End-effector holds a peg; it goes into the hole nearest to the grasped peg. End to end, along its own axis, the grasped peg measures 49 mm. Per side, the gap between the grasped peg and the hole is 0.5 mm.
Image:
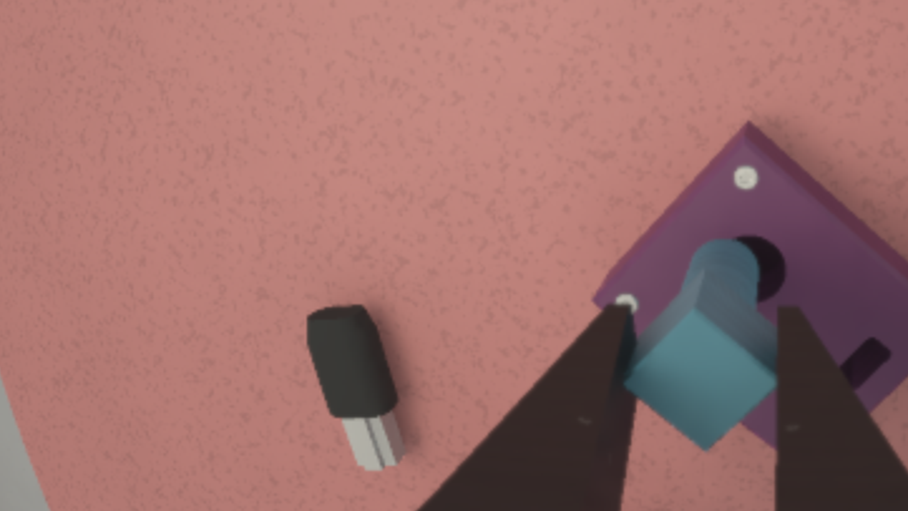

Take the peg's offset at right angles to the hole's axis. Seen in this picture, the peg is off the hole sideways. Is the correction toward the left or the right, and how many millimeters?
Toward the right, 5 mm
